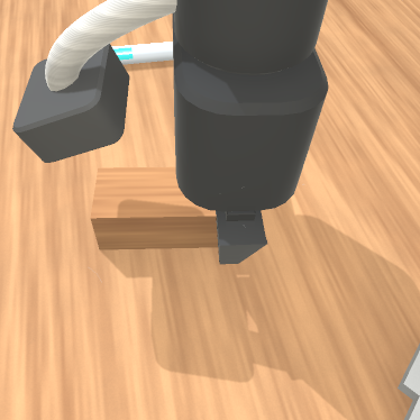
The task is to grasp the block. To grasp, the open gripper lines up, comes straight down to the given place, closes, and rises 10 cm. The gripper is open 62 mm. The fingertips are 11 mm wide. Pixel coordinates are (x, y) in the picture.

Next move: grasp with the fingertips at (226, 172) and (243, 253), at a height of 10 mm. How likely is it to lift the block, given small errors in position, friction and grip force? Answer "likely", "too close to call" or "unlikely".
too close to call
